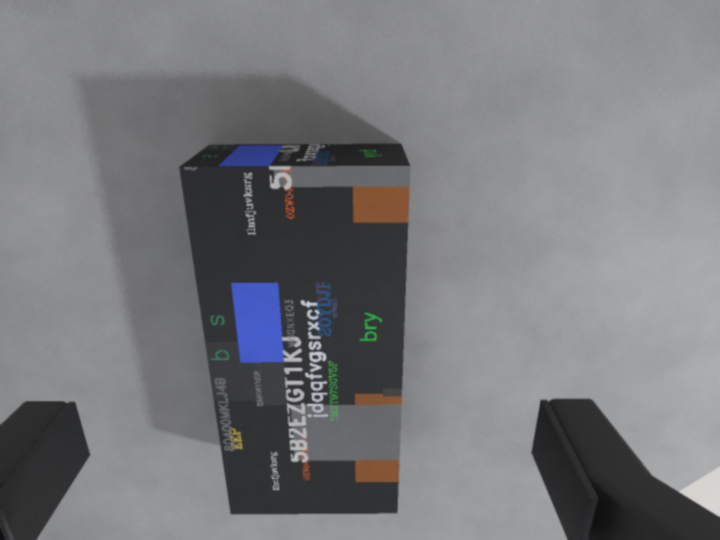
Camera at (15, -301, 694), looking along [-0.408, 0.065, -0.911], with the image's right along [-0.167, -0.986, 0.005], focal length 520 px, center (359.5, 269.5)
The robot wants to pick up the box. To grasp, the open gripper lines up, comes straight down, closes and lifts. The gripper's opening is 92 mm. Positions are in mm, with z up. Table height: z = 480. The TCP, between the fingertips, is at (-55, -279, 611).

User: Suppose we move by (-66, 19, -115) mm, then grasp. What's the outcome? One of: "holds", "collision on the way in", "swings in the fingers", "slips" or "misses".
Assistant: holds

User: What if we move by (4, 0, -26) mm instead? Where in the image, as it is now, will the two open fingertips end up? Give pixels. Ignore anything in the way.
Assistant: (127, 343) and (502, 341)

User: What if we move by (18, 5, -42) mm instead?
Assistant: (116, 269) and (463, 267)

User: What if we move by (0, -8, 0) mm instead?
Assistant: (119, 423) and (573, 421)
